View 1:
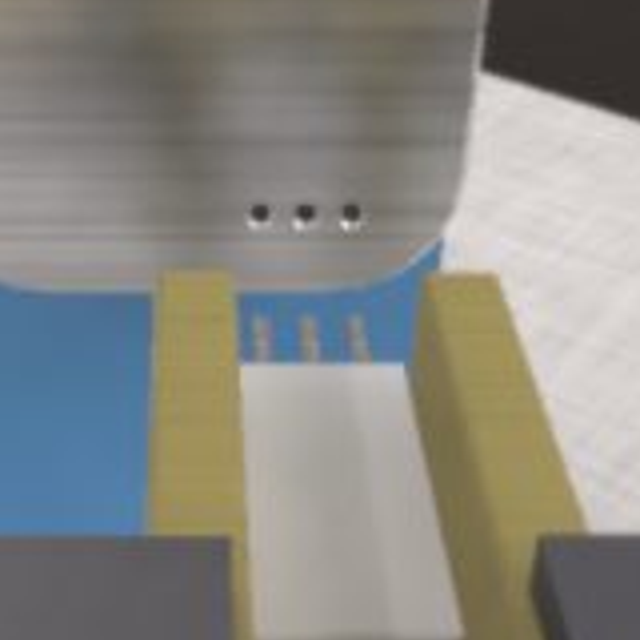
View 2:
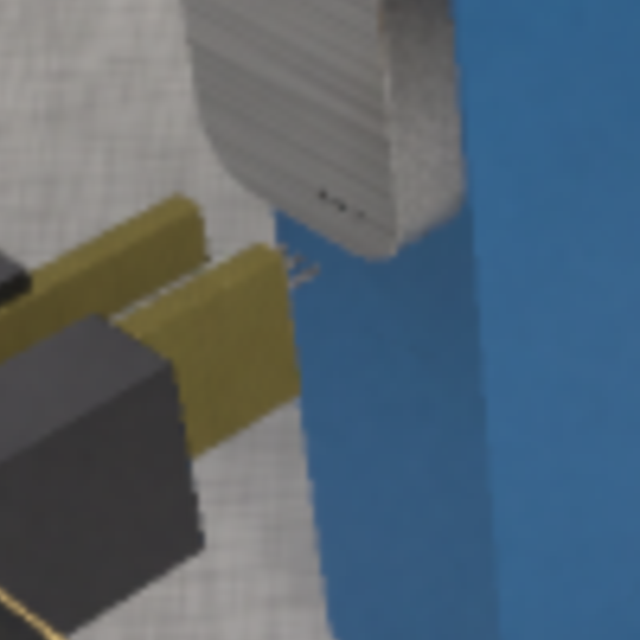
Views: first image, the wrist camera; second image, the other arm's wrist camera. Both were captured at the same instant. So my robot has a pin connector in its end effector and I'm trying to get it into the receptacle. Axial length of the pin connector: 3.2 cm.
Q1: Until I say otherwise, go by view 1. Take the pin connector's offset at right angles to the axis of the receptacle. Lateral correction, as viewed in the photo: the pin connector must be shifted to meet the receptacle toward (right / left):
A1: Right

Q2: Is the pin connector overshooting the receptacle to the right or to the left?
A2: left

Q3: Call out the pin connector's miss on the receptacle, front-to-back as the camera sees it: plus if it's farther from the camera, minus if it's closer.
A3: +4.6 mm

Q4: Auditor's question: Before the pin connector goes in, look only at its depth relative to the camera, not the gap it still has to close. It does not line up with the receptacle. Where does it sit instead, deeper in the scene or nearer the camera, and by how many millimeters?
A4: Deeper in the scene, 4.6 mm
